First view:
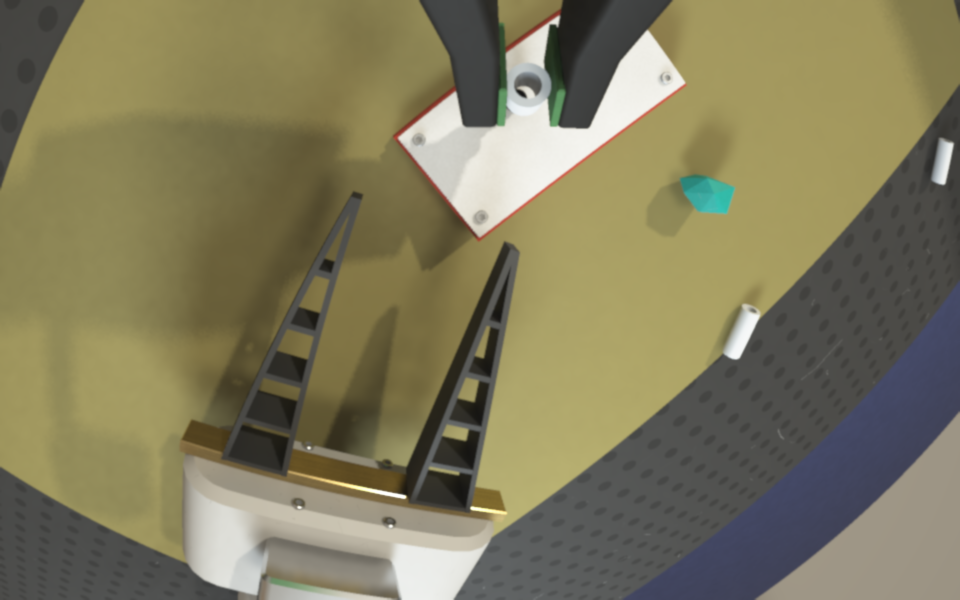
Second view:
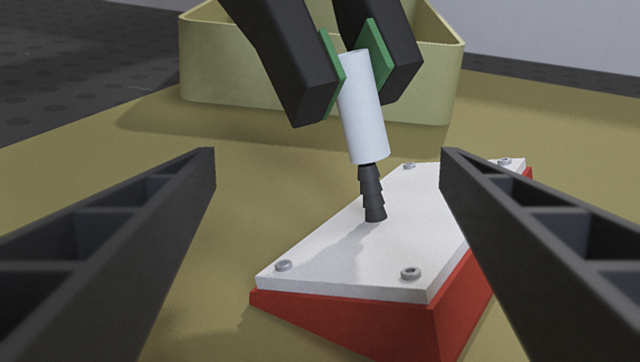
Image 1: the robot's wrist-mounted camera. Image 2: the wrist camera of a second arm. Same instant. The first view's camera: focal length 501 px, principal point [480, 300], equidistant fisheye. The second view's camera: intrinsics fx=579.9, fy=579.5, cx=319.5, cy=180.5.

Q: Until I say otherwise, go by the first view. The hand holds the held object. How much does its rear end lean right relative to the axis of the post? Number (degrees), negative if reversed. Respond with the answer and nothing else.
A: -3
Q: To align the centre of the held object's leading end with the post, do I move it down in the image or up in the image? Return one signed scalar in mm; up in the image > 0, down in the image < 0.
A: +0.1
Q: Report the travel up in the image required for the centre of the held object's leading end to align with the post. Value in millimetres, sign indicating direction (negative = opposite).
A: +0.1
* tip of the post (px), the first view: [518, 97]
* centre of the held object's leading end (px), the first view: [523, 97]
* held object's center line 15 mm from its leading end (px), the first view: [525, 91]
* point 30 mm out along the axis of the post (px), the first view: [527, 85]
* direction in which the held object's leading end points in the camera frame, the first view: [0.05, -0.29, 0.96]
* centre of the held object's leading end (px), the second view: [370, 157]
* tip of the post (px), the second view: [366, 164]
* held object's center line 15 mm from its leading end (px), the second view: [358, 106]
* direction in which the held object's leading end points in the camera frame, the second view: [0.24, 0.93, 0.27]
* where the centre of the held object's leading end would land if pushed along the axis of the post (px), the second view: [371, 163]
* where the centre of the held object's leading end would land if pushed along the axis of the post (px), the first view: [522, 97]
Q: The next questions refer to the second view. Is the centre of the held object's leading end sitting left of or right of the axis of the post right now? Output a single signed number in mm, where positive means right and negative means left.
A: +1.4
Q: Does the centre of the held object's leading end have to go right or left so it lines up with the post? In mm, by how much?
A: 1.4 mm left
